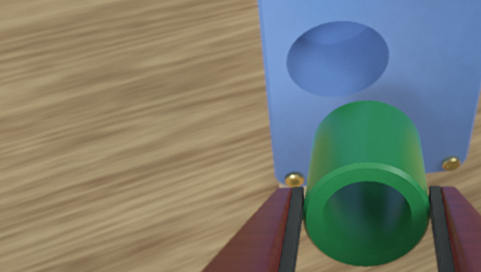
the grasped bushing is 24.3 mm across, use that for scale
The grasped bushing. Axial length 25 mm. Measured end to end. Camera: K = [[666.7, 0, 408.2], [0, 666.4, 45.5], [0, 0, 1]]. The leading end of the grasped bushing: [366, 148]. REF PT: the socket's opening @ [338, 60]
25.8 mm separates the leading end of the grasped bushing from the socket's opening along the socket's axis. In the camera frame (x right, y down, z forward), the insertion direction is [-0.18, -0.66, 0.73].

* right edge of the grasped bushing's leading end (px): [420, 141]
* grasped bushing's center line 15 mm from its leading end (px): [366, 187]
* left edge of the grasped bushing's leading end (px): [313, 155]
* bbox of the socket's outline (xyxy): [286, 21, 388, 97]
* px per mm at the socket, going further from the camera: 2.9
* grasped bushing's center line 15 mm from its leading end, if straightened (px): [376, 203]
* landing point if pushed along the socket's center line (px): [352, 69]

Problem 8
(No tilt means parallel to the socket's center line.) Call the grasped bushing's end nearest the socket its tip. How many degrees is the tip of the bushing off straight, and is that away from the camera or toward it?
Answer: 19°, away from the camera

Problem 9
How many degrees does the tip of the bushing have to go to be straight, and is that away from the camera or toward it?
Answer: 19°, toward the camera

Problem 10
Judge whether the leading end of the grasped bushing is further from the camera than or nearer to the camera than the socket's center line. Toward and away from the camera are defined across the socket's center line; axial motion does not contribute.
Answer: further

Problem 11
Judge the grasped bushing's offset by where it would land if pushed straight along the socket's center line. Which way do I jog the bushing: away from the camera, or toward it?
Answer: toward

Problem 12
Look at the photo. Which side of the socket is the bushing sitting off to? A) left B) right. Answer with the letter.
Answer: B

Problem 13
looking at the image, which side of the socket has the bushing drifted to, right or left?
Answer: right

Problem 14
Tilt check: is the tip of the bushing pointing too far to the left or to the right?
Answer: right

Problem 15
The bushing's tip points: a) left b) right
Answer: b
